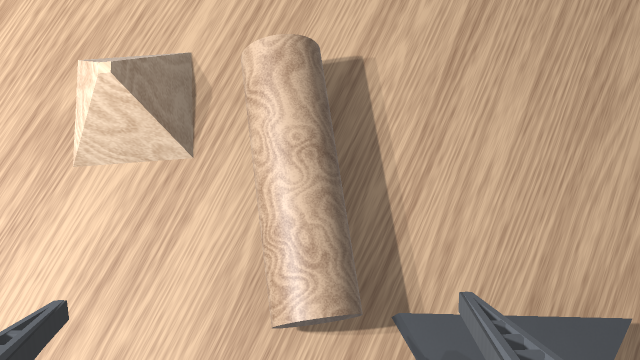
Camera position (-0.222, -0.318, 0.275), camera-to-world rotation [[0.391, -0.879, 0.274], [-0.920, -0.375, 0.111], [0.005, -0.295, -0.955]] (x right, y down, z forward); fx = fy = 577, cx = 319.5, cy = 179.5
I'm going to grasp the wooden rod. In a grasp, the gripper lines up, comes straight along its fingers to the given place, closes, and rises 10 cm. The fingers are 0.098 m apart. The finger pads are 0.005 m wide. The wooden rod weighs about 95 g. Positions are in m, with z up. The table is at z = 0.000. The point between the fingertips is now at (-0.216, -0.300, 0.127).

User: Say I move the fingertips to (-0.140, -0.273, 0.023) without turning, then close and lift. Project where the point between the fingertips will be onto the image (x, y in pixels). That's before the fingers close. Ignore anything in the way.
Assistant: (299, 148)

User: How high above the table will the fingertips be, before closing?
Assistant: 0.023 m

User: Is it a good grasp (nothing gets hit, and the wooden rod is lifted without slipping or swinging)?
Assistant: Yes

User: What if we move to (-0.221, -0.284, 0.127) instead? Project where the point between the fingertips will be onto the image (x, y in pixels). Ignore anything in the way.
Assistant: (198, 298)

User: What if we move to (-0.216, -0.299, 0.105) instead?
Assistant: (265, 309)

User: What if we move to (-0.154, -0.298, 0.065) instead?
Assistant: (341, 165)

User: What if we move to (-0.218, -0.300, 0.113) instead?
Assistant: (265, 316)
